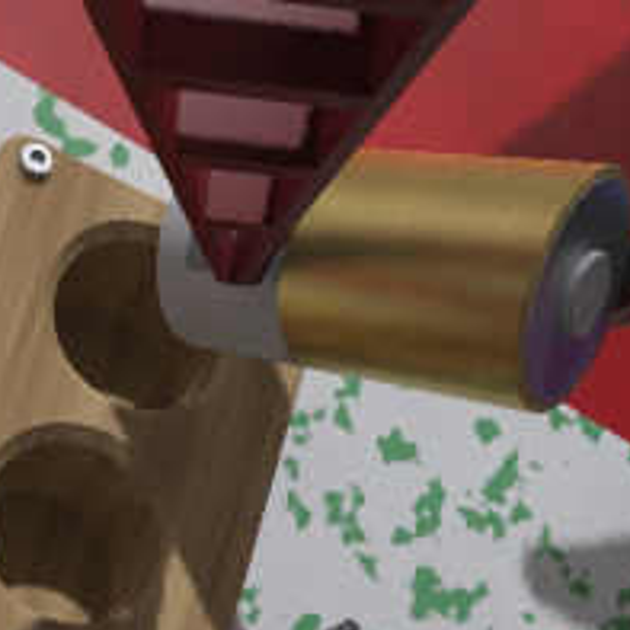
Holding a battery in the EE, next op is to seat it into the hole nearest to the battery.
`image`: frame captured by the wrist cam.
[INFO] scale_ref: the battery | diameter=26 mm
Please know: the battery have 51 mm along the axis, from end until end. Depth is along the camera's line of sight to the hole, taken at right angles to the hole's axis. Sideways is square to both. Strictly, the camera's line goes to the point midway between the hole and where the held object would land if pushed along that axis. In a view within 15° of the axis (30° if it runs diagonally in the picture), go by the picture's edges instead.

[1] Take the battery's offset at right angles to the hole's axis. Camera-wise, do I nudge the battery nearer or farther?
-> nearer
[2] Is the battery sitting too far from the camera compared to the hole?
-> Yes
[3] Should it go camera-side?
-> Yes.
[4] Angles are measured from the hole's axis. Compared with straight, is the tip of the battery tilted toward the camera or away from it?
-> The tip is tilted 5.7° away from the camera.
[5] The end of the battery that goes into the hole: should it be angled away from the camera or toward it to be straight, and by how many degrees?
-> Toward the camera, 5.7°
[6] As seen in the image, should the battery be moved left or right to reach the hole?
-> Left
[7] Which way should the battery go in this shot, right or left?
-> It should go left.
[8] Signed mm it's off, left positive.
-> -1.7 mm
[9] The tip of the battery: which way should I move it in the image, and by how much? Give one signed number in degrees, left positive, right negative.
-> -43.7°
